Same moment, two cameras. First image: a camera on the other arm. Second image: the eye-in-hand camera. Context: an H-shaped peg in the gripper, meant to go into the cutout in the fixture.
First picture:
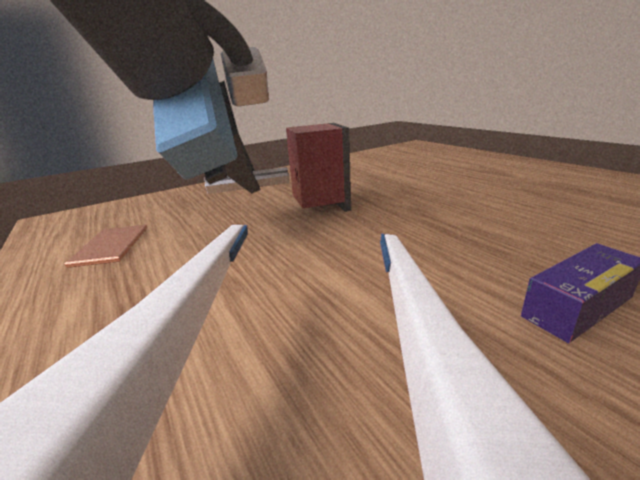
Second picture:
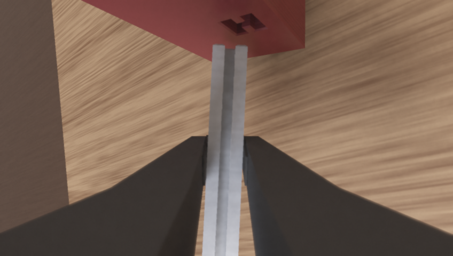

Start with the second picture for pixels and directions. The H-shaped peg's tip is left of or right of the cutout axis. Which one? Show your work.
Tip at [230, 49], cutout at [243, 25]
Gap along the axis ≈ 6.6 mm
Pushed straight in, it lands at [230, 28]
Its miss has a component of 12.7 px left
Scale that way ≈ 3.23 px/mm
Offset = 12.7 / 3.23 = 3.9 mm
Final answer: left
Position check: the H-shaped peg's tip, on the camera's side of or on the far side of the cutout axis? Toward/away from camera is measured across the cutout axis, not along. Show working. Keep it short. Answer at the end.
The second picture: tip at [230, 49], cutout at [243, 25]
The first picture: tip at [288, 175], cutout at [296, 175]
Let g be the gap along the axis, d the offset away from the second picture's camera, and s the offset to the right in the second picture
s ≈ -3.9 mm
In the second picture it looks 6.9 mm out along the axis: 0.91 g + 0.42 d + 0.01 s = 6.9
In the first picture it looks -1.2 mm across the axis (down is positive): 0.7 d + 0.71 s = -1.2
Solving: g = 6.6 mm, d = 2.2 mm
Final answer: far side
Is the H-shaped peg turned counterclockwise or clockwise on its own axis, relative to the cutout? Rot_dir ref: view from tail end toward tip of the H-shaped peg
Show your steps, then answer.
Across its tip, its midline runs from [215, 48] to [244, 50]
Matched to the cutout, that would run from [218, 51] to [242, 47]
So it's rolled about 32° clockwise
Final answer: clockwise
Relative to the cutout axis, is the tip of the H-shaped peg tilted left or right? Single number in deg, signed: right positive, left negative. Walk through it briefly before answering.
Tip at [230, 49]
50 mm back along its center line: [222, 210]
If it were straight, that would be at [226, 211]
The difference has a component of 4.8 px left
At about 3.29 px/mm, that's 4.8 / 3.29 = 1.5 mm
Its tail end leans asin(1.5 / 50) = 2° that way, so its tip points right
Final answer: 2
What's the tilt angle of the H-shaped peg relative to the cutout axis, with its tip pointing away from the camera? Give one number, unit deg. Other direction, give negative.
-1
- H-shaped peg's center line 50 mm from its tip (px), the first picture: [231, 182]
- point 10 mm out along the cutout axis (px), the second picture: [242, 57]
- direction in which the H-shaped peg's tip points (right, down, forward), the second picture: [0.05, -1.00, 0.04]
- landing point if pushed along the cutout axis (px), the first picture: [295, 174]
